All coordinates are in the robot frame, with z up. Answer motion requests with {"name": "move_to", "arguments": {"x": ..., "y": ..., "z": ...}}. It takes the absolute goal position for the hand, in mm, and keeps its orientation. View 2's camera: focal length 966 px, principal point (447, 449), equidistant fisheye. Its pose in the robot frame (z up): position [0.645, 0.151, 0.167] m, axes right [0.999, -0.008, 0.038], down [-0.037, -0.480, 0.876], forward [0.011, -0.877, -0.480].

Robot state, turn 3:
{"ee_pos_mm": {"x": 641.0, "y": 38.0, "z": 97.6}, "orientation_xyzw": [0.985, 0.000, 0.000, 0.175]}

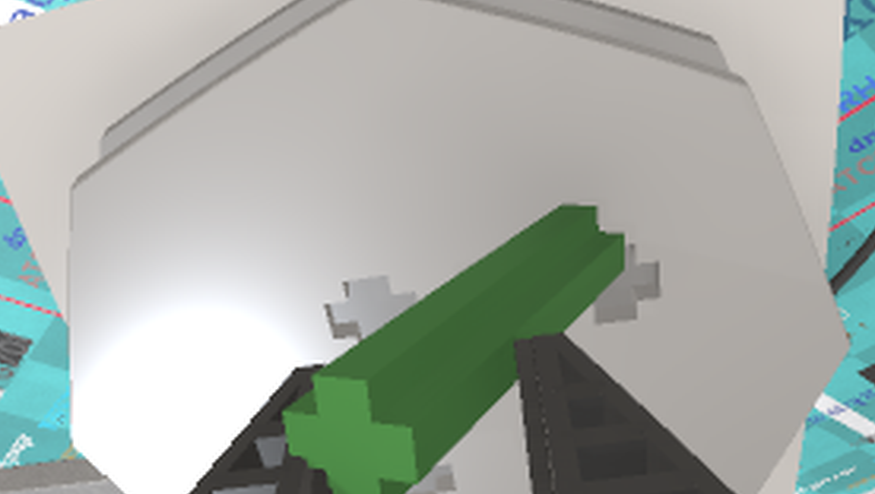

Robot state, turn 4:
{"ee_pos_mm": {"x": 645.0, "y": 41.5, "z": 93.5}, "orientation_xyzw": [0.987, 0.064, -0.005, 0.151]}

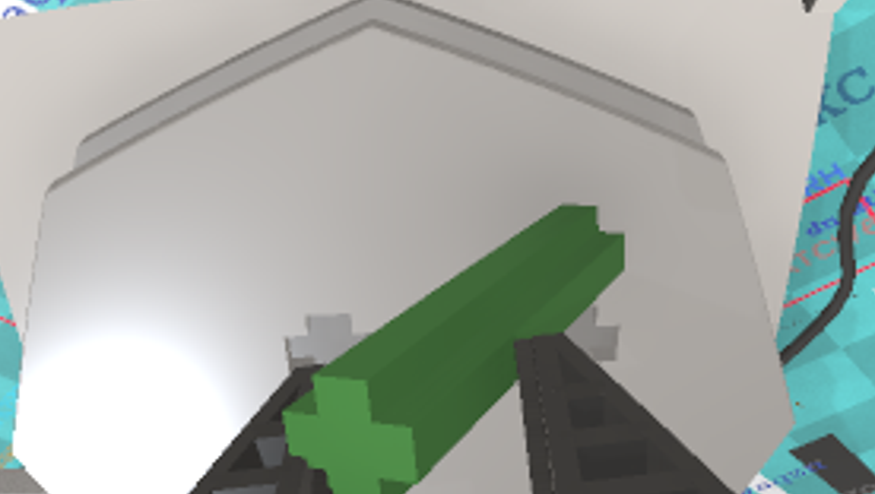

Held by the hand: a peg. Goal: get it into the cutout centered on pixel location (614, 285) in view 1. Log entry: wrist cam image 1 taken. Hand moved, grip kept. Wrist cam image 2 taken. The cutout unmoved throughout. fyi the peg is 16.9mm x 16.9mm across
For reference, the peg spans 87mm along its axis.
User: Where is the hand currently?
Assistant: {"x": 645.0, "y": 41.5, "z": 93.5}

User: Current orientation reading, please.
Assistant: [0.987, 0.064, -0.005, 0.151]

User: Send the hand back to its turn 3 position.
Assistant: {"name": "move_to", "arguments": {"x": 641.0, "y": 38.0, "z": 97.6}}
